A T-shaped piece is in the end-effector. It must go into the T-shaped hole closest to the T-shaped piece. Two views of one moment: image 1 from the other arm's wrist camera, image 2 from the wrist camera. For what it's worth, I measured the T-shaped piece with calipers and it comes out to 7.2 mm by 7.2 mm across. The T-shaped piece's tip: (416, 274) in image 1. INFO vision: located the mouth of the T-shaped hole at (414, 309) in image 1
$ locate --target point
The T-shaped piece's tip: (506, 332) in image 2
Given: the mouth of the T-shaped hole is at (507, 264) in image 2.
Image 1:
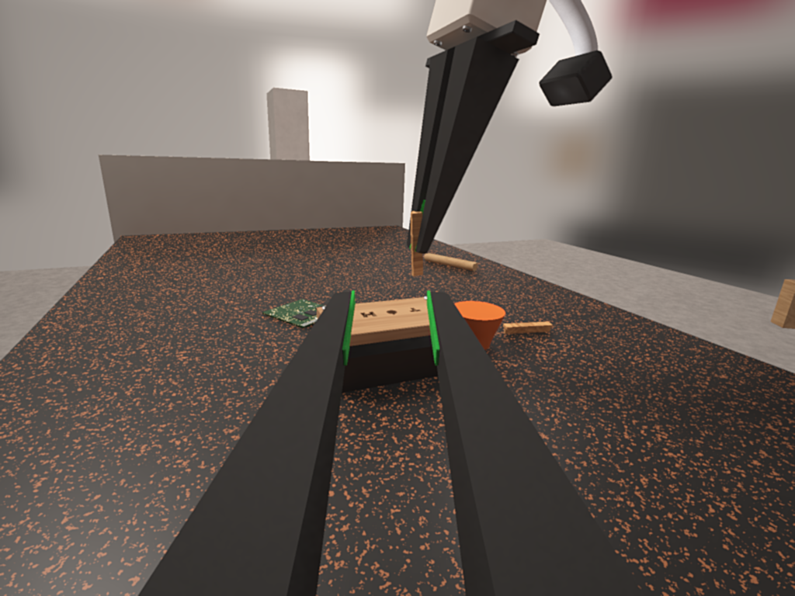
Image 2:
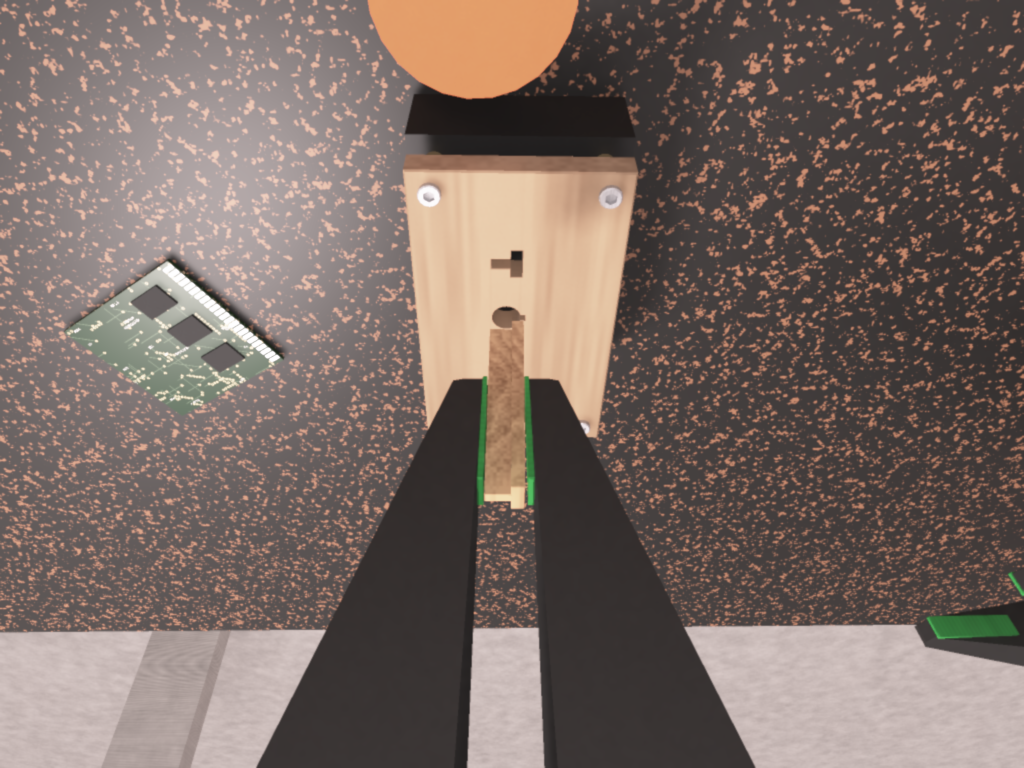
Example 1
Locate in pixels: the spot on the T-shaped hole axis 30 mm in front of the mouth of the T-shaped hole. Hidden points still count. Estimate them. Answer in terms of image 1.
(416, 267)
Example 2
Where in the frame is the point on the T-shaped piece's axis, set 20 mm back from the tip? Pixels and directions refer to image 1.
(415, 245)
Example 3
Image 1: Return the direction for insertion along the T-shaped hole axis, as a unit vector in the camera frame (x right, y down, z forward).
[-0.03, 0.95, 0.31]
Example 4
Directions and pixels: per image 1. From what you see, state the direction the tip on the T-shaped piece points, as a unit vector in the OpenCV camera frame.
[0.04, 0.94, 0.33]
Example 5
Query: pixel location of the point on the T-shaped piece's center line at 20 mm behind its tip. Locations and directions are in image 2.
(505, 403)
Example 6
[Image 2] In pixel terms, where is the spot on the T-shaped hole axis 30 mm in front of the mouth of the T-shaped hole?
(506, 346)
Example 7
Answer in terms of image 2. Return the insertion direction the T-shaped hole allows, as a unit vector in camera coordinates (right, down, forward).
[0.00, -0.70, 0.71]
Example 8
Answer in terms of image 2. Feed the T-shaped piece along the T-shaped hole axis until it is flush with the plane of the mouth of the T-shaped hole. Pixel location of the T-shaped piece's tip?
(507, 263)
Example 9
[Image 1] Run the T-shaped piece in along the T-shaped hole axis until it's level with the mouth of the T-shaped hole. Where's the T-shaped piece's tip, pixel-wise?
(414, 309)
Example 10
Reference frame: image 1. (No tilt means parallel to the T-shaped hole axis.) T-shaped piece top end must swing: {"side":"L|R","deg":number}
{"side":"R","deg":4.0}
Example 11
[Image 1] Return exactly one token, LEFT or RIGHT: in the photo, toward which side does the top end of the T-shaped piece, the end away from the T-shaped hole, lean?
LEFT
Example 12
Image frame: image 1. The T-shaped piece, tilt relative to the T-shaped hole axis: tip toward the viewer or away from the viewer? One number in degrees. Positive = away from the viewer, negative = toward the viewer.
1.6
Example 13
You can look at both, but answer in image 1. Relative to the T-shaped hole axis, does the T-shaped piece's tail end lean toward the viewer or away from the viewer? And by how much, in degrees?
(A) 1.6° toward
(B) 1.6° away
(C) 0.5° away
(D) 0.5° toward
A
